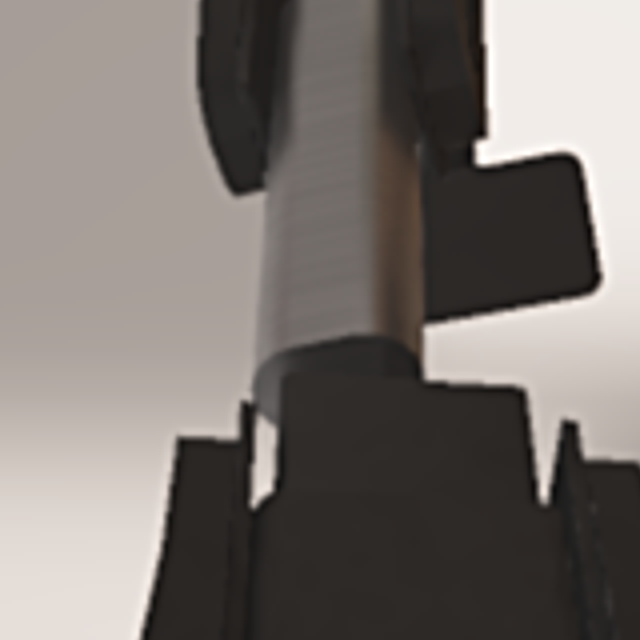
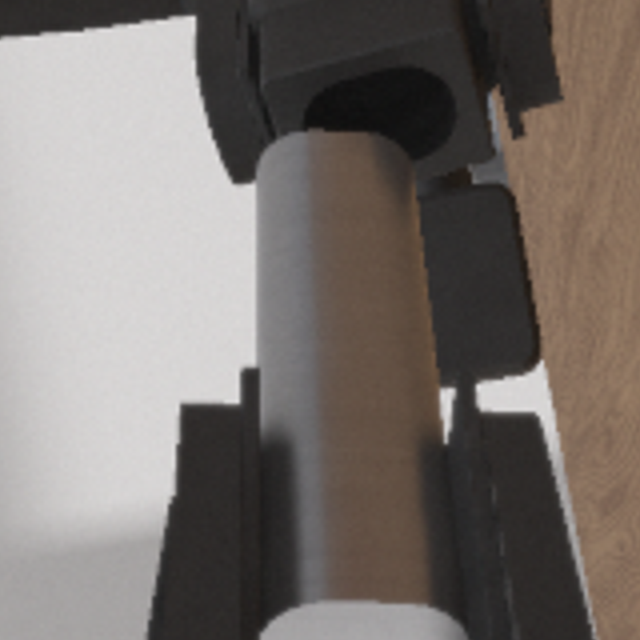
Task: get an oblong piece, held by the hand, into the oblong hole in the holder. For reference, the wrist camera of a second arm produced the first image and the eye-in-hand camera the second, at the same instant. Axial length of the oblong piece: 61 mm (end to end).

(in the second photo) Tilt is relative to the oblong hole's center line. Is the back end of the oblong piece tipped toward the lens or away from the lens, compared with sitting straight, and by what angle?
Away from the lens, 2°
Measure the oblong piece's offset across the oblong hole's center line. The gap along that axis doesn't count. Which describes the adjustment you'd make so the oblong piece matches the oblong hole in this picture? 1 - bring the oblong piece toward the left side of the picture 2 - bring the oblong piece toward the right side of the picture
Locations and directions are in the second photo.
2
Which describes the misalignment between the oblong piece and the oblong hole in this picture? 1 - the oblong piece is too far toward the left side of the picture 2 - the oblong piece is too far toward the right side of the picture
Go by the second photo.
1
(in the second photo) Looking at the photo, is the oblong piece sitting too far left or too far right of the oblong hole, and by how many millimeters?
Too far left, 4.4 mm
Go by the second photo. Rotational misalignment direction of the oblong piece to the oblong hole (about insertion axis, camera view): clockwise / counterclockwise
clockwise
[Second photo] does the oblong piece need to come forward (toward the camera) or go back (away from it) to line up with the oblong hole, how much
forward, 2.3 mm
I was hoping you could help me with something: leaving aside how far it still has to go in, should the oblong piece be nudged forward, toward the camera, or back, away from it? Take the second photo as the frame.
forward
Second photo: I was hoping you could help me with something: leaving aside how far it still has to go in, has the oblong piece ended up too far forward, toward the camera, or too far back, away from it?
back
